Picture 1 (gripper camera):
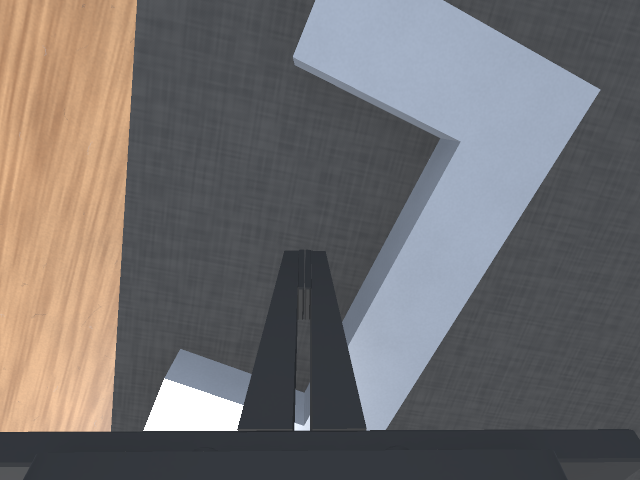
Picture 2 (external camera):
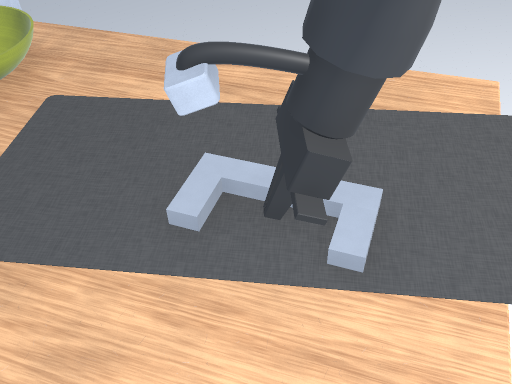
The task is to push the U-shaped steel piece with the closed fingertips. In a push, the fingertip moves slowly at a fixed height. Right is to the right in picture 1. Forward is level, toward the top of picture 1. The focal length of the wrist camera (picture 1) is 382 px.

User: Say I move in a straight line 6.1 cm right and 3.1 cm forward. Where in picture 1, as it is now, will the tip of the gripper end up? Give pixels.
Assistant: [501, 168]

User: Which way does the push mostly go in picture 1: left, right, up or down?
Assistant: right

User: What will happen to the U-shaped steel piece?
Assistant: It slides, and turns clockwise by about 10° (seen from above).
